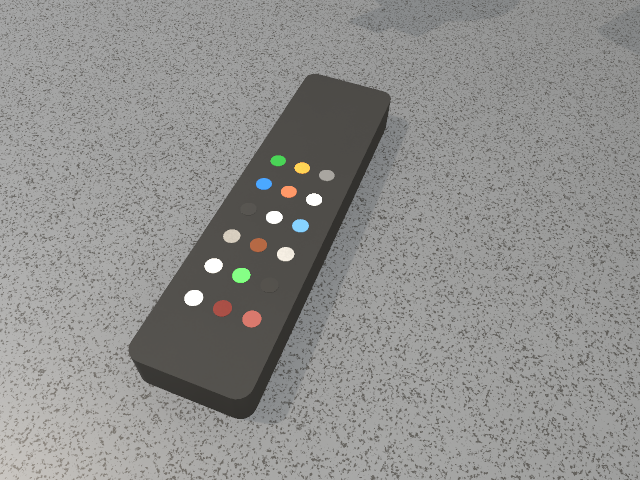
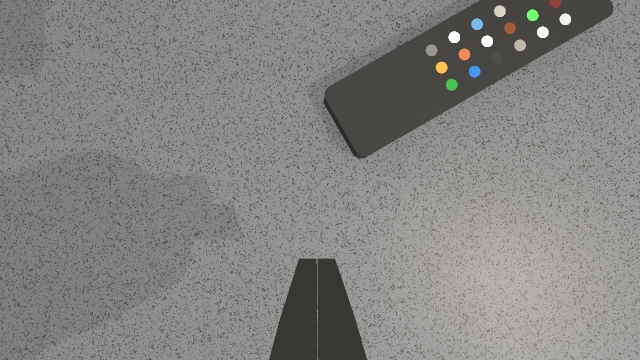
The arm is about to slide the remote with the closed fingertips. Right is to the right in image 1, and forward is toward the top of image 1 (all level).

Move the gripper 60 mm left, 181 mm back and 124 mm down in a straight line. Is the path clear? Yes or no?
No
